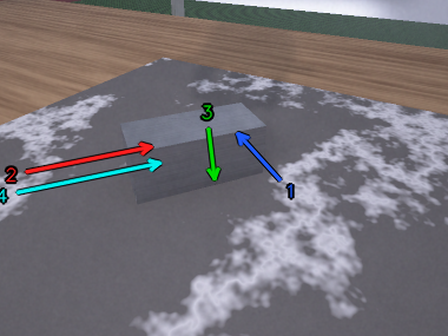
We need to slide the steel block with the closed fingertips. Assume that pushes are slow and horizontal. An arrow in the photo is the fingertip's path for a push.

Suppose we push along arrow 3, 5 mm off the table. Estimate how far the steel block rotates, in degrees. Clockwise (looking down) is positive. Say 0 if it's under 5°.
56
